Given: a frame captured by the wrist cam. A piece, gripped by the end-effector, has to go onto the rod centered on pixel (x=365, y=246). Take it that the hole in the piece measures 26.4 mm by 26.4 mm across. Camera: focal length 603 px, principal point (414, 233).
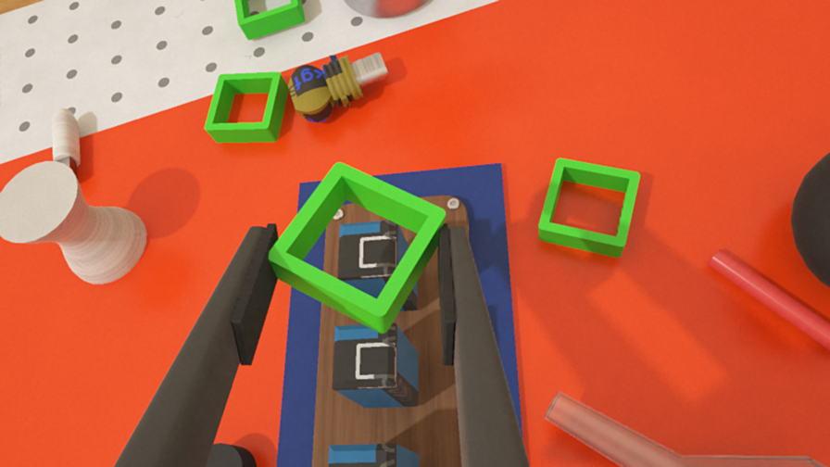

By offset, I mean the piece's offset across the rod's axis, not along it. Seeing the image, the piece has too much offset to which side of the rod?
The right

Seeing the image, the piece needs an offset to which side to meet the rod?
The left

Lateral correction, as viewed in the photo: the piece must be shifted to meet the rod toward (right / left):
Left

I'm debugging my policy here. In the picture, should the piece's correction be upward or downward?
Upward

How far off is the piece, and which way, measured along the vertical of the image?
18.8 mm toward the bottom

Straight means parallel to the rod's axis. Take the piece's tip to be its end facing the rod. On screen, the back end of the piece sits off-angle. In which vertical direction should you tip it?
Down

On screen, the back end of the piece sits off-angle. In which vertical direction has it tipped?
Up

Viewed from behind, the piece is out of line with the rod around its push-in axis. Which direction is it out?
Clockwise

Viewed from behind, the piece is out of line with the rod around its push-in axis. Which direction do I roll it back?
Counterclockwise

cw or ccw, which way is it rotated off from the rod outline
cw

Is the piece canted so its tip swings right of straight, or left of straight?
Left

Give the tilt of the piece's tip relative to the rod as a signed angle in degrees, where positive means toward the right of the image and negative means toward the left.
-10°

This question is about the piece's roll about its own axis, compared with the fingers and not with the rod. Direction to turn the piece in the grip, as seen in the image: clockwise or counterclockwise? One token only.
counterclockwise

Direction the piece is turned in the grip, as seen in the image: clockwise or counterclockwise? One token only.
clockwise

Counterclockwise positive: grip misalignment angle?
-29°
